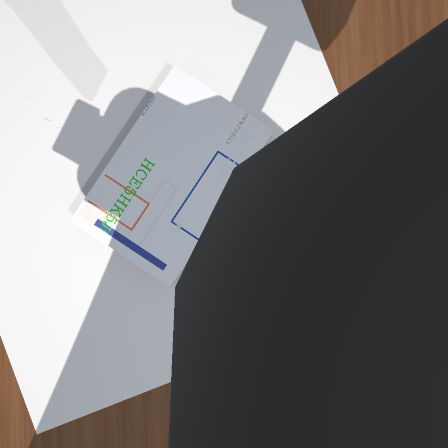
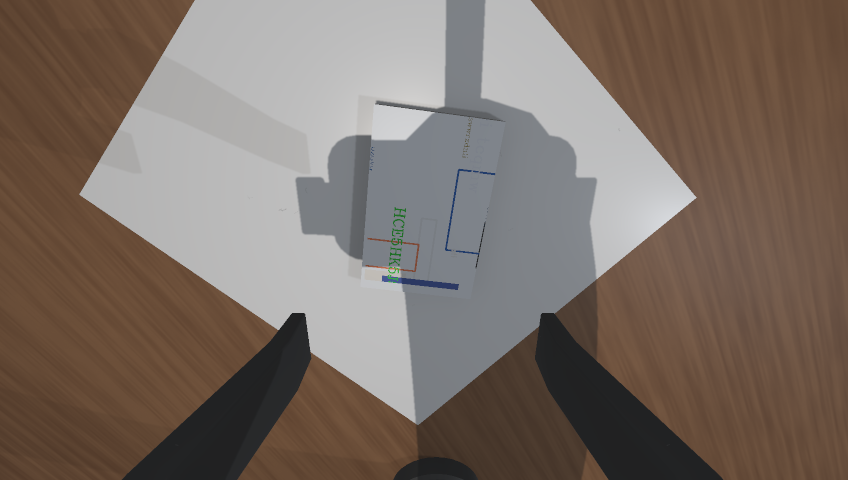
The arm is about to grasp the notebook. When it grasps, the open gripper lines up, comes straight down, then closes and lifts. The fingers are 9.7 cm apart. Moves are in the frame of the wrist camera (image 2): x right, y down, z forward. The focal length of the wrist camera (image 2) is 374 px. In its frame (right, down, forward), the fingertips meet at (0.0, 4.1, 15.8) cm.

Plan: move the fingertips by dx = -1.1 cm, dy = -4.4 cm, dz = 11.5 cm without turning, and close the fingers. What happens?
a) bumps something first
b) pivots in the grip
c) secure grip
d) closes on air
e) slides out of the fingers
a
